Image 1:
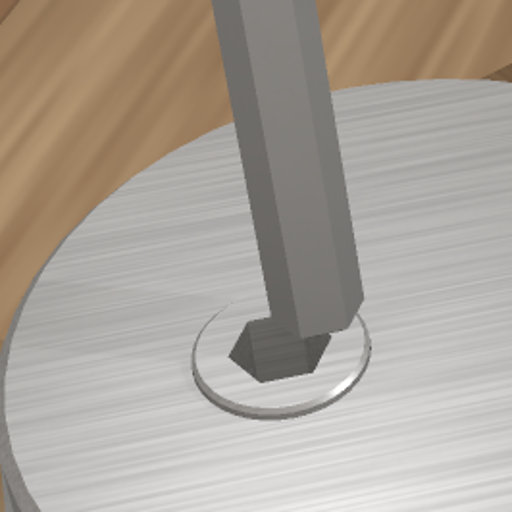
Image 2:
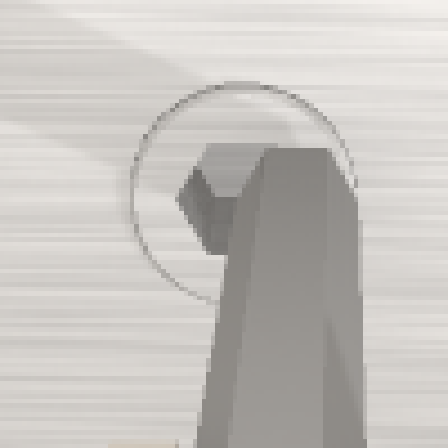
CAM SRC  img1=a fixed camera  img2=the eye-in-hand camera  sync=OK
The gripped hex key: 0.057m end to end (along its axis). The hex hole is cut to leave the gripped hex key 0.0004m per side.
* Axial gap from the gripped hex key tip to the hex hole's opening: 2.0 mm
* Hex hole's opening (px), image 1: (280, 346)
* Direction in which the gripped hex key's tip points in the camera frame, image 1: [0.06, 0.82, 0.57]
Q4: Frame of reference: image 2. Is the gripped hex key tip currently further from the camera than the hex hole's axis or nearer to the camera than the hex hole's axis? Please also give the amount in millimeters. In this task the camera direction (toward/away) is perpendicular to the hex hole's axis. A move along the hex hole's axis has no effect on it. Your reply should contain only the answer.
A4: Nearer, 1.1 mm
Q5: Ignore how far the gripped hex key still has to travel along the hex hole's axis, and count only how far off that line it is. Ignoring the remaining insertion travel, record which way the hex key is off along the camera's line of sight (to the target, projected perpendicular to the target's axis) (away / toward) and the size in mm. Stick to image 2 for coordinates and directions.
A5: Toward, 1.1 mm
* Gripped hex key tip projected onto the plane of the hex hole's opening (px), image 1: (321, 330)
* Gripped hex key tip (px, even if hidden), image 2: (297, 198)
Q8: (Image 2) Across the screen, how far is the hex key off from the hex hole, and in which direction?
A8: 3.7 mm to the right
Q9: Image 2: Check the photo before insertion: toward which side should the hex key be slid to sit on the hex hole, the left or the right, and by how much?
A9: The left, 3.7 mm
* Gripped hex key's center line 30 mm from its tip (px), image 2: (284, 390)
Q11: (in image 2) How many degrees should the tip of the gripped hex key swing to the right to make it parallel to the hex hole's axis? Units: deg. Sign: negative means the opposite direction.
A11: -1.2
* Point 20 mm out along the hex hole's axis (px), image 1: (252, 170)
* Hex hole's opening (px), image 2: (242, 199)
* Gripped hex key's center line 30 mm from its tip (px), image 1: (267, 20)
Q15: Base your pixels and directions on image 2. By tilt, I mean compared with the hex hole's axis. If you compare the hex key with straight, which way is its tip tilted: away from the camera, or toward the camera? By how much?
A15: Away from the camera, 5.2 degrees
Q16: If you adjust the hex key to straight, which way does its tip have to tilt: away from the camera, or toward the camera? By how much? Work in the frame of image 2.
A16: Toward the camera, 5.2 degrees
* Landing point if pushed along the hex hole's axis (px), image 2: (297, 185)
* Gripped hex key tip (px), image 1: (318, 313)
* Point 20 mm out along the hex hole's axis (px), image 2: (230, 346)
